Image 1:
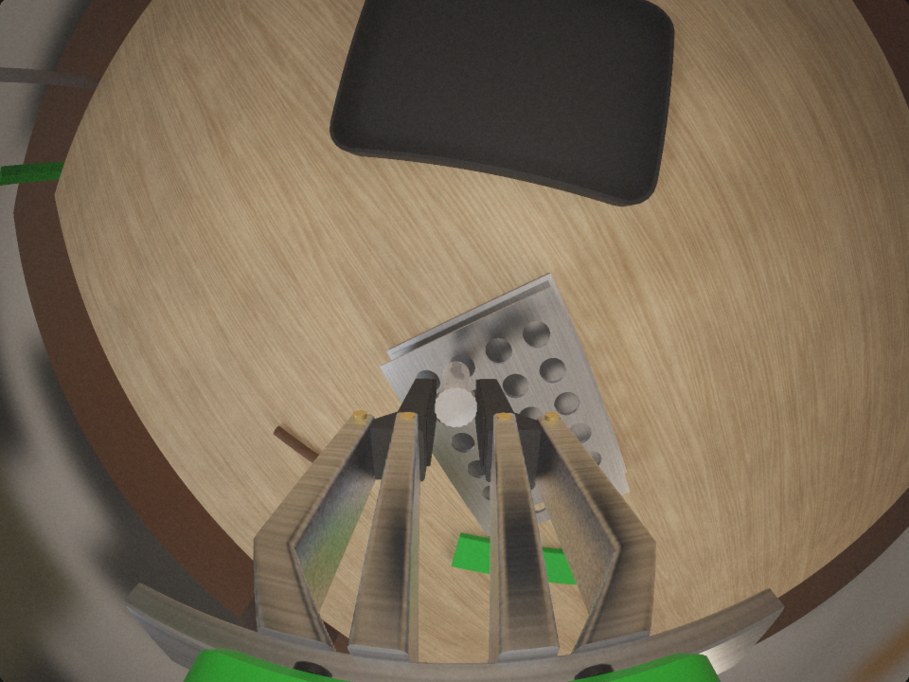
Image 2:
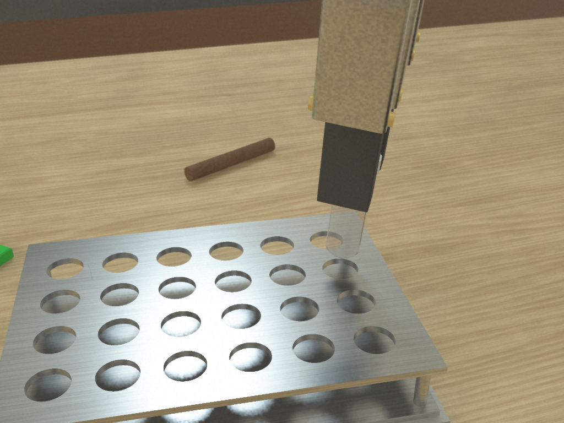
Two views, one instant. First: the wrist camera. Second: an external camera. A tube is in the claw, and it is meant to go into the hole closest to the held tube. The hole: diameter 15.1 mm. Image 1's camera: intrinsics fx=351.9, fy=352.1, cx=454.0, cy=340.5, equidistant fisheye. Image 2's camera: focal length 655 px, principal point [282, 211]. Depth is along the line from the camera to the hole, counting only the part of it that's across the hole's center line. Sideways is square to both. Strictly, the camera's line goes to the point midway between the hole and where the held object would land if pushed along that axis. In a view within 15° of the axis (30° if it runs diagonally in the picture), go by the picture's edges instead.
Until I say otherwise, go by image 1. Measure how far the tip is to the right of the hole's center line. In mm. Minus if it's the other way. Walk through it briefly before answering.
Tip at [456, 373], hole at [461, 367]
Gap along the axis ≈ 9.6 mm
Pushed straight in, it lands at [458, 367]
Its miss has a component of 2.9 px left
Scale that way ≈ 1.78 px/mm
Offset = 2.9 / 1.78 = 1.6 mm
So: -1.6

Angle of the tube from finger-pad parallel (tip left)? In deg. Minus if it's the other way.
0

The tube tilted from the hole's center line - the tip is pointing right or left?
left

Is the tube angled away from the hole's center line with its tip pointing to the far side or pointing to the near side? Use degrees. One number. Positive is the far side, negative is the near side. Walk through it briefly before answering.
If it were straight, the tube would be seen about 25° from end-on
It's seen about 17° from end-on
Its back end leans 25 - 17 = 8° to the near side, so its tip points to the far side
So: 8
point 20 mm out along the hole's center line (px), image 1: [456, 381]
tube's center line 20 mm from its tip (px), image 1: [456, 385]
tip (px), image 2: [342, 247]
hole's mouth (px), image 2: [340, 268]
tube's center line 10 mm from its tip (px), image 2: [345, 229]
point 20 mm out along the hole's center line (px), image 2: [342, 228]
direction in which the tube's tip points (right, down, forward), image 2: [-0.06, 0.76, 0.65]
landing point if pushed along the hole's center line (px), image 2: [341, 266]

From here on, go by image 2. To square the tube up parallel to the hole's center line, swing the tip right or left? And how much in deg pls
4 degrees right

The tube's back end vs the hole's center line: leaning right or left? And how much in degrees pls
4 degrees right
